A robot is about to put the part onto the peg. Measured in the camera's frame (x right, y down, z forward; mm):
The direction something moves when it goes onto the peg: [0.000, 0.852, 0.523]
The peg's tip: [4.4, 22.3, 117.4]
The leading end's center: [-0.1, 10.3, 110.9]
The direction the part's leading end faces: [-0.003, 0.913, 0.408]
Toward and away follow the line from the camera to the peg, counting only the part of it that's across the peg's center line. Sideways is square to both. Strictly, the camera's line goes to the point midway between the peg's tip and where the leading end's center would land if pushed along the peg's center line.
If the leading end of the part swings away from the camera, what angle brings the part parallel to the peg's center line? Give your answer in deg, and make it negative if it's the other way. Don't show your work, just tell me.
7.5

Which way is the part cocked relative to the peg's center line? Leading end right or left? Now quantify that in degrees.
0.0°

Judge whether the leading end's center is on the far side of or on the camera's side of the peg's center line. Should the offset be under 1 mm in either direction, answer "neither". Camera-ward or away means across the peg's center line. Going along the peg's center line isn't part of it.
neither

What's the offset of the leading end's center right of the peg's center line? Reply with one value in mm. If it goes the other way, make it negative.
-4.5
